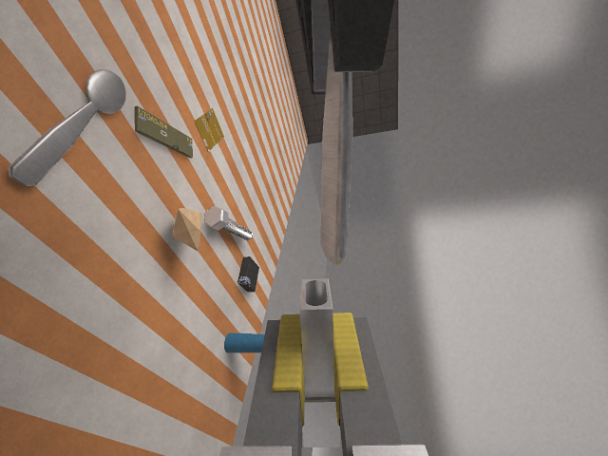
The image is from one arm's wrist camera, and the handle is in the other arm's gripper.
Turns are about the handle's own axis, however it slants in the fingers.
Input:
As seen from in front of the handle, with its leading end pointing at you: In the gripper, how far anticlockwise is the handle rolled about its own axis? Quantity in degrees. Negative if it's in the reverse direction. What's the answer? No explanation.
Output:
-10
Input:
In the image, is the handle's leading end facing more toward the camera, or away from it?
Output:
Away
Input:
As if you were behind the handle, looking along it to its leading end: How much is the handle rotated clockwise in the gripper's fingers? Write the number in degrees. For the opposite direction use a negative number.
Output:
-10
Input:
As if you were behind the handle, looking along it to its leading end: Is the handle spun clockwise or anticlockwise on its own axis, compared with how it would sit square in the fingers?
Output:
Anticlockwise
